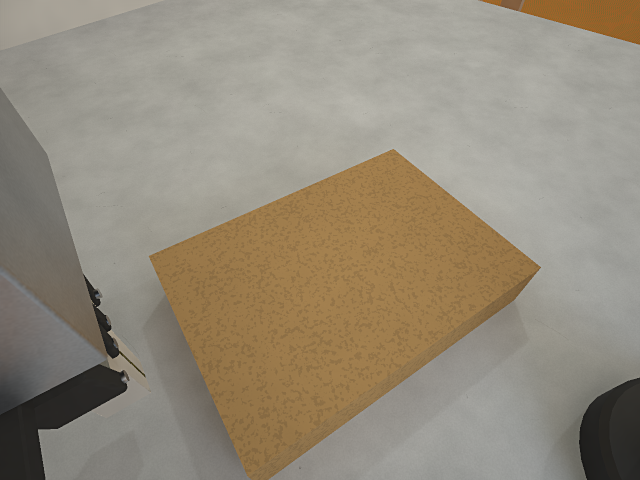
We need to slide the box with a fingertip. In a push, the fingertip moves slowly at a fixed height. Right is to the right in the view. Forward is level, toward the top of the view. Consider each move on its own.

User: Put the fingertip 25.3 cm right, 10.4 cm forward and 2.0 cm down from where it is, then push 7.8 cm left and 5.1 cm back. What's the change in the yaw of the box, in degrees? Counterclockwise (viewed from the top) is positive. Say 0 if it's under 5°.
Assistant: -12

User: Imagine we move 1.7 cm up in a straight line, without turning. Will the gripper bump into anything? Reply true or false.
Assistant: false

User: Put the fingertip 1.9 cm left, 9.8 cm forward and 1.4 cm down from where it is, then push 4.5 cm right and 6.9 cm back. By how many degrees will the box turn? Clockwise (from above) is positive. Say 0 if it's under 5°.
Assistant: -25
